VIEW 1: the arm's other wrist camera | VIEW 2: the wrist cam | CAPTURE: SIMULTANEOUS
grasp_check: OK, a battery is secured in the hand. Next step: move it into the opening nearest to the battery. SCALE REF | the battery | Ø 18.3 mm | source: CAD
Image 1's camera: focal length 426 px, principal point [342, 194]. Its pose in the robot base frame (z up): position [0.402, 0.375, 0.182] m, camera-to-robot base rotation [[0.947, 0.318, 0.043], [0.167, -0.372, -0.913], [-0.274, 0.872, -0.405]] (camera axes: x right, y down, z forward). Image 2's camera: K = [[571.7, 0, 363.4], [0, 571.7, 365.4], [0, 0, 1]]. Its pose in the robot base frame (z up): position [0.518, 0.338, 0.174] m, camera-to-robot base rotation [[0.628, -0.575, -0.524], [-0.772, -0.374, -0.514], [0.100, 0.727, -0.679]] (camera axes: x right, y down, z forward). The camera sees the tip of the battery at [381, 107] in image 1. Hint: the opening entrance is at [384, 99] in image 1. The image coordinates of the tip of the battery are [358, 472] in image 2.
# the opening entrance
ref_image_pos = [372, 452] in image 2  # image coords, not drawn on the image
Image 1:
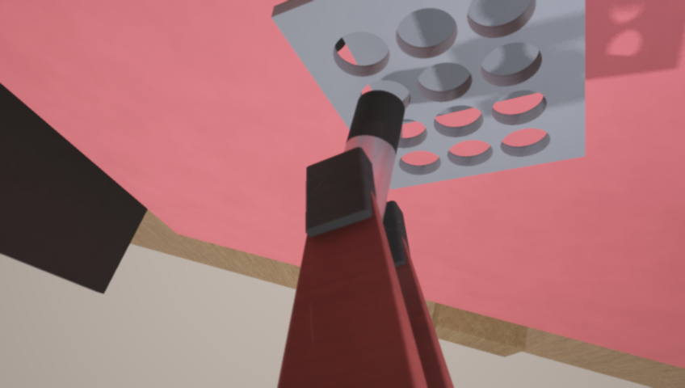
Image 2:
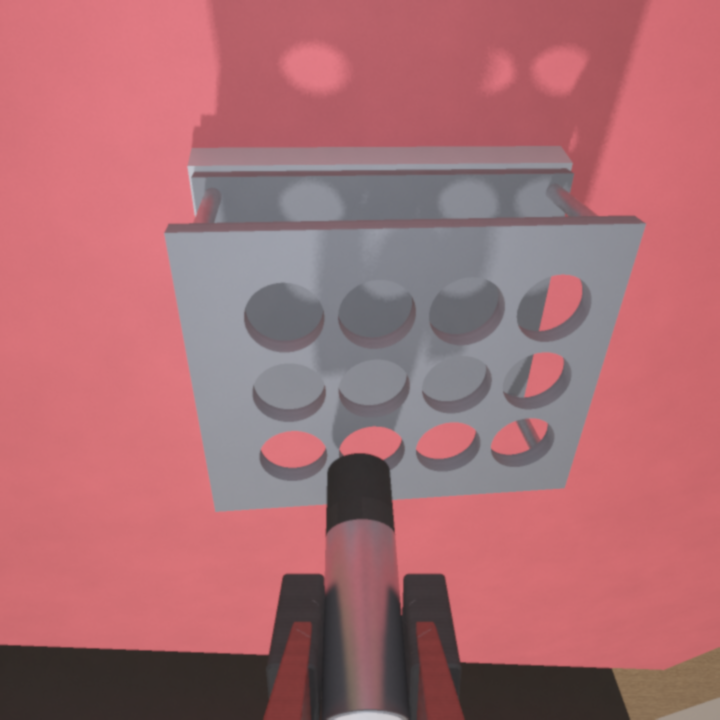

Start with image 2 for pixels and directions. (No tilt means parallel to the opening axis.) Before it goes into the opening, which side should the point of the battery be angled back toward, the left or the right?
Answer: It should be angled back toward the left.

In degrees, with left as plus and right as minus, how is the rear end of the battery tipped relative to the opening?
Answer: +5°

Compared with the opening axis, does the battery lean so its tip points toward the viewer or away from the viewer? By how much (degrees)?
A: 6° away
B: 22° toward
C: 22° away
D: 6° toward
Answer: D

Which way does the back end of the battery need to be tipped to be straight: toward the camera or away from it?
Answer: The back end needs to be tipped toward the camera.

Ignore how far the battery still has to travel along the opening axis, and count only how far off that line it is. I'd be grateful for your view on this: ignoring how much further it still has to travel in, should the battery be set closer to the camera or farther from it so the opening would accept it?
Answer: farther

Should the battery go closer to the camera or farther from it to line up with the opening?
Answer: Farther
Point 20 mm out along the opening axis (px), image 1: [383, 138]
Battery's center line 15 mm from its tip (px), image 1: [373, 137]
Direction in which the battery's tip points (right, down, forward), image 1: [0.22, -0.83, 0.51]
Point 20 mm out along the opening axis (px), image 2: [380, 502]
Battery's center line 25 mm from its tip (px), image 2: [360, 550]
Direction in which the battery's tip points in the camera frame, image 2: [-0.03, -0.66, 0.75]
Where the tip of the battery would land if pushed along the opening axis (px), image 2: [355, 451]
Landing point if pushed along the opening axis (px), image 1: [381, 90]
